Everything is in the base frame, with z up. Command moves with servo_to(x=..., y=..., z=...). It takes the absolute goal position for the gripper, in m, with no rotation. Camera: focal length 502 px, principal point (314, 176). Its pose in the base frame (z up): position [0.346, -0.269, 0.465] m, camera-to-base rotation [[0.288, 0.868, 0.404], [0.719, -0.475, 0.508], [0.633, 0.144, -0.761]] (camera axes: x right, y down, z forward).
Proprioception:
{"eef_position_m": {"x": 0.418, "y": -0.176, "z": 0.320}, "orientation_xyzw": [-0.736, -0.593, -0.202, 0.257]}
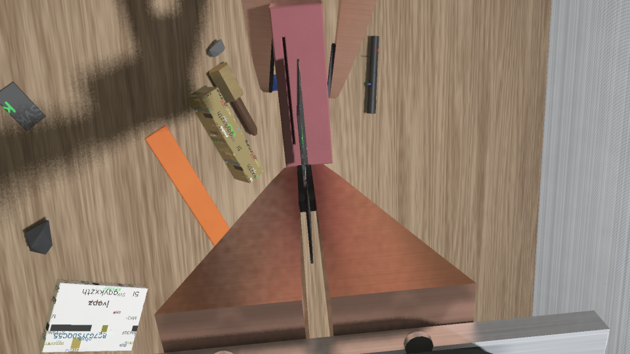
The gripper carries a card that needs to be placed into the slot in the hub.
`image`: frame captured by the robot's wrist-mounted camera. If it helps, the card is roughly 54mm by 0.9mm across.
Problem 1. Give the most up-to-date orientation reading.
[-0.736, -0.593, -0.202, 0.257]

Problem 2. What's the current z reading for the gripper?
0.320

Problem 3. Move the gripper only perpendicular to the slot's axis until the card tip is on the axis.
servo_to(x=0.409, y=-0.179, z=0.317)
